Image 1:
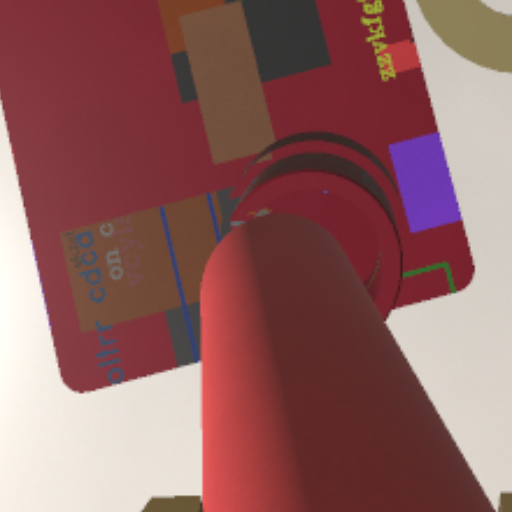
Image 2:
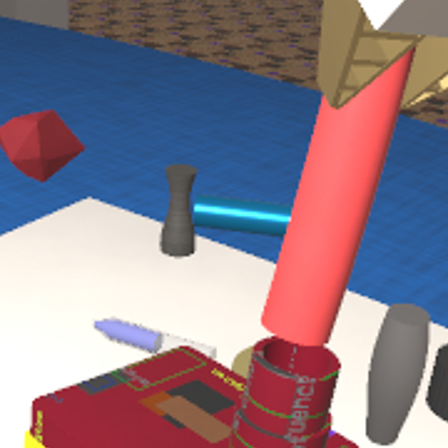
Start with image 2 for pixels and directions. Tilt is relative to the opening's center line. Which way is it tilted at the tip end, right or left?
left

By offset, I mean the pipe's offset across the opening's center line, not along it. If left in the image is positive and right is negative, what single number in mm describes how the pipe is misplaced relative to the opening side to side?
+2 mm

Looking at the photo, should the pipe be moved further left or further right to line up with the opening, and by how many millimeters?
Further right, 2 mm

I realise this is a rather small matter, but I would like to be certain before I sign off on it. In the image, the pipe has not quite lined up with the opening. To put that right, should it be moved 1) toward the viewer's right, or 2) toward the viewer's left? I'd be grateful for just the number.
1

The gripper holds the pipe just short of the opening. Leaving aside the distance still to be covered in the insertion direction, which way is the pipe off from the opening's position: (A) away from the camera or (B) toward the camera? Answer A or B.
B

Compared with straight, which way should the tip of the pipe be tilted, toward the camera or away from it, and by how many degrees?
Away from the camera, 5°

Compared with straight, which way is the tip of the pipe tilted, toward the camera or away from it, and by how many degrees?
Toward the camera, 5°

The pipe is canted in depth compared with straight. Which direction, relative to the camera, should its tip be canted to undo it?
Away from the camera
